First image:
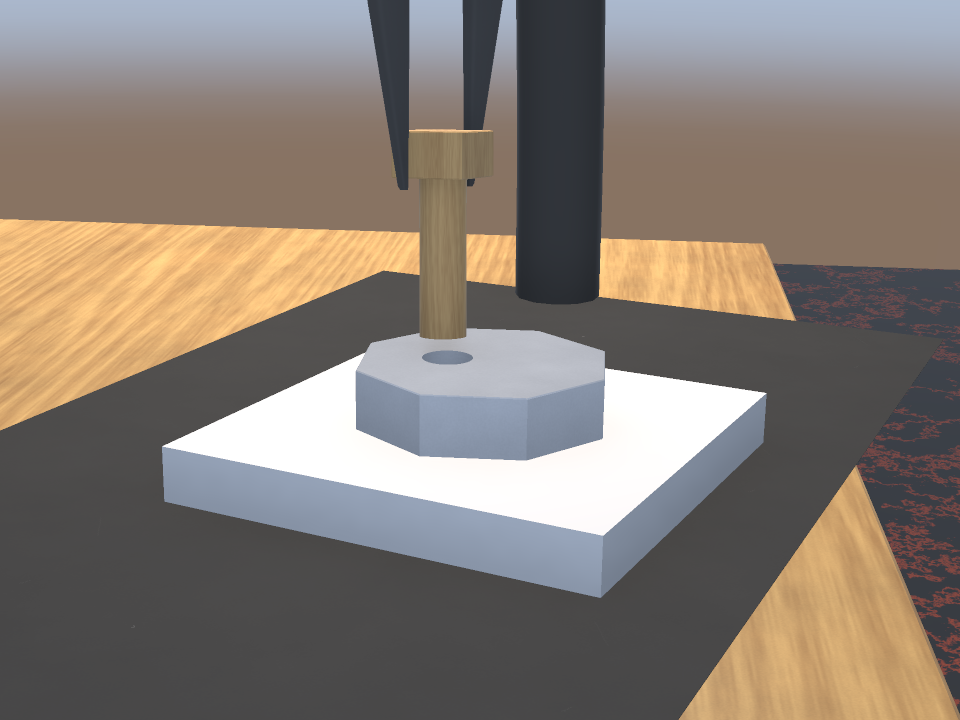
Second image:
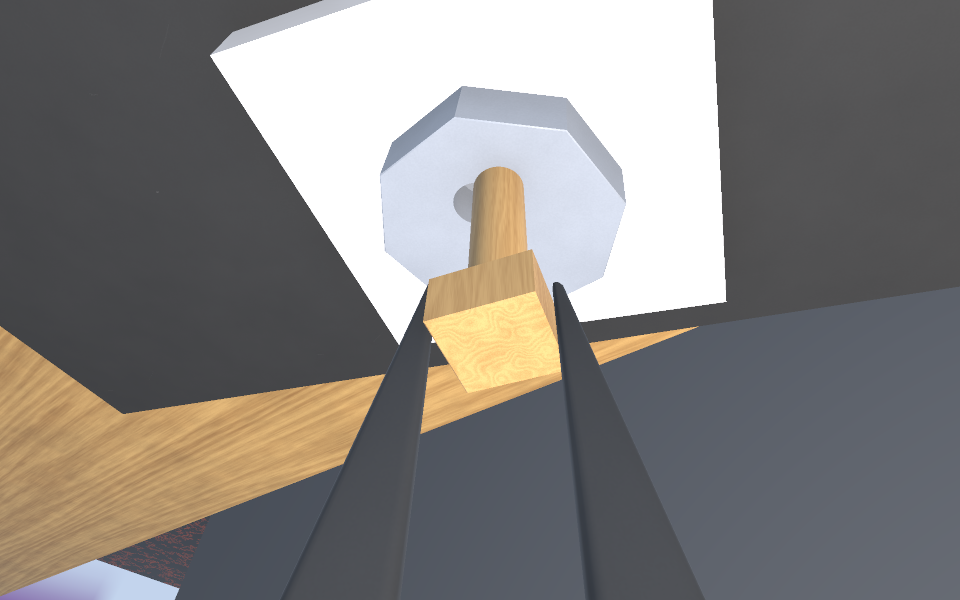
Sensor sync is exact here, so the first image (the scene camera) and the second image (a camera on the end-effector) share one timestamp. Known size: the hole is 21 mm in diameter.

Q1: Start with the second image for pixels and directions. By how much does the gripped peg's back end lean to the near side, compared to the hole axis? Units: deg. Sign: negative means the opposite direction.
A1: 6
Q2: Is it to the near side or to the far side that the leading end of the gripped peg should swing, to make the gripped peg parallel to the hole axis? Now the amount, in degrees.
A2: 6° to the near side
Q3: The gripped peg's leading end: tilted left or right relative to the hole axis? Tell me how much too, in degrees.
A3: 4° left
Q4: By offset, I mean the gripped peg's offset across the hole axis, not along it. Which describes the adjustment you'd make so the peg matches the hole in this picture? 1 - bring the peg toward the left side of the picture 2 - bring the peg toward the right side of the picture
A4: 1
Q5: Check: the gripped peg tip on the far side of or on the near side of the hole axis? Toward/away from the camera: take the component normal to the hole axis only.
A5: near side
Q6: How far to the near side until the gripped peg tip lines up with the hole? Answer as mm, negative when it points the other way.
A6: -12.4
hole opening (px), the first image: [447, 357]
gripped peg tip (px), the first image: [442, 335]
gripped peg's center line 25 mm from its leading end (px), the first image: [442, 276]
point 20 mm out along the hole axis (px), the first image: [447, 310]
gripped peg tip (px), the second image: [498, 189]
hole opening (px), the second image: [478, 204]
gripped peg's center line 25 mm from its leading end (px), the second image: [498, 225]
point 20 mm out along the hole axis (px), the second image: [473, 235]
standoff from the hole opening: 5.3 mm
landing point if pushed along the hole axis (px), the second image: [499, 181]
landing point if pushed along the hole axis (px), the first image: [442, 348]
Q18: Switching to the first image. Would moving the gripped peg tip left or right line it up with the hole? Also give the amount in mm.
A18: 2.0 mm right
